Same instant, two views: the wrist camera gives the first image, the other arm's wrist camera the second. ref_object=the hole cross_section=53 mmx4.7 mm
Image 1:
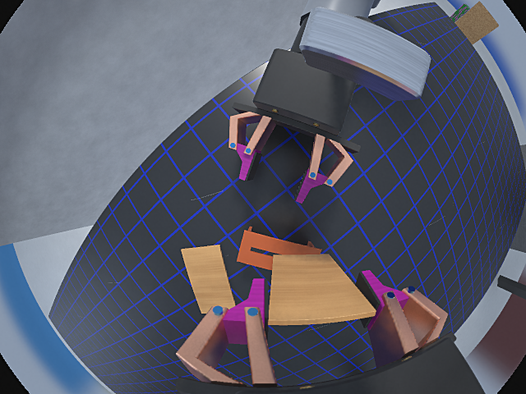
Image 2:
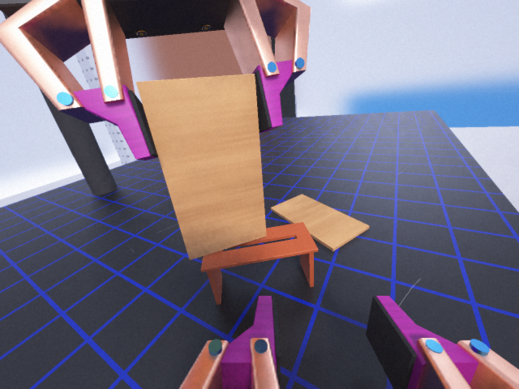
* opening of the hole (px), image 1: (277, 256)
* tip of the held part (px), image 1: (301, 256)
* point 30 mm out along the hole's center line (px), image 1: (279, 268)
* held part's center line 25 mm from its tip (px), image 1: (305, 266)
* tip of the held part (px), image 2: (229, 246)
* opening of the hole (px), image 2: (259, 242)
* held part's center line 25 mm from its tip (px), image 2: (223, 214)
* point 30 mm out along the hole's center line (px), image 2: (254, 206)
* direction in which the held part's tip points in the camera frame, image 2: [0.07, 0.88, 0.46]
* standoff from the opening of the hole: 7.8 mm
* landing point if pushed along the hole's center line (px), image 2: (231, 255)
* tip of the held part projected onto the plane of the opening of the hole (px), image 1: (300, 253)
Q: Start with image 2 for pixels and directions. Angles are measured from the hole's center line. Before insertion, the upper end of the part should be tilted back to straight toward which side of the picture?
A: Left
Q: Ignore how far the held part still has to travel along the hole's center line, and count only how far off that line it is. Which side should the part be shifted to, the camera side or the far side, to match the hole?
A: The far side, 6.3 mm.
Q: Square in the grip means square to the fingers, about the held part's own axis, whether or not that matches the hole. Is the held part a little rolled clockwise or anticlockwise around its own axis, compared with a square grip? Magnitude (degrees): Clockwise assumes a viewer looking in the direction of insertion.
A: 0 deg
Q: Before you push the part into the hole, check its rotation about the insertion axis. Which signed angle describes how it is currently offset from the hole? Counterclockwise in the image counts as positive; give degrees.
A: +15°
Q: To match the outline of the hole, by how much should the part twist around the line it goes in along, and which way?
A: Clockwise, 15°.
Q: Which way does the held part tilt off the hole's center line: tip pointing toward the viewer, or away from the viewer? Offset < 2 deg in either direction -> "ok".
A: ok
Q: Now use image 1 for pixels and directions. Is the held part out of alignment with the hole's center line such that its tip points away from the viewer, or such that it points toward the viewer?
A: away
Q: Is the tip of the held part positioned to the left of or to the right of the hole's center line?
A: right
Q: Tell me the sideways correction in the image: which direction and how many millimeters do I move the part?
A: Left, 21.3 mm
